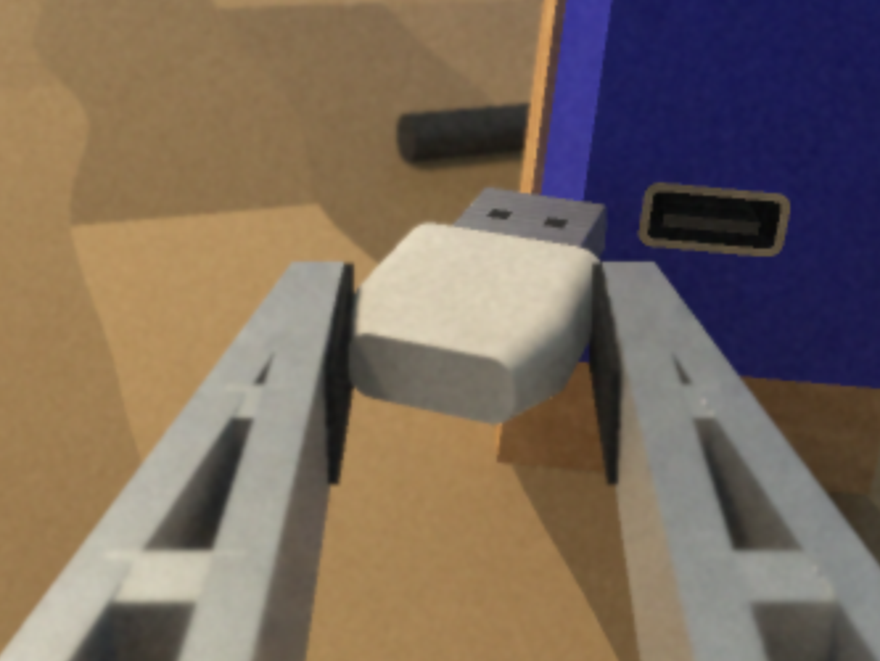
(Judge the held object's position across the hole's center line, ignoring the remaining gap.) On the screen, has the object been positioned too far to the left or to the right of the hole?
It has been positioned too far to the left.

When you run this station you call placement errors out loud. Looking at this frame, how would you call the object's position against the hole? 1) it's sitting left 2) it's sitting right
1

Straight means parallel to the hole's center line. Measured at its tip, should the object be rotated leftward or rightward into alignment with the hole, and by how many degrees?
Leftward, 18°

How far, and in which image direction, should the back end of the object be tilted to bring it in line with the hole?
18° to the right

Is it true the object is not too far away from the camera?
Yes

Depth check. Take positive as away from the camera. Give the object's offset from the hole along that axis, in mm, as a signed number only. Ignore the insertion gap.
-6.8

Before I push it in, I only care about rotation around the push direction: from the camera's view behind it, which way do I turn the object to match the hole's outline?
Clockwise

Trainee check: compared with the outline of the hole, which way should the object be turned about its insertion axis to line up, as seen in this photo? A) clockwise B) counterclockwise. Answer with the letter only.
A

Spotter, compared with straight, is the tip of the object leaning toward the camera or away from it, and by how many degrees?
Away from the camera, 9°

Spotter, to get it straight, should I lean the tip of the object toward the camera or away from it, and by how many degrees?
Toward the camera, 9°

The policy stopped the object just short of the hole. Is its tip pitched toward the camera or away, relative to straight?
Its tip is pitched away from the camera.
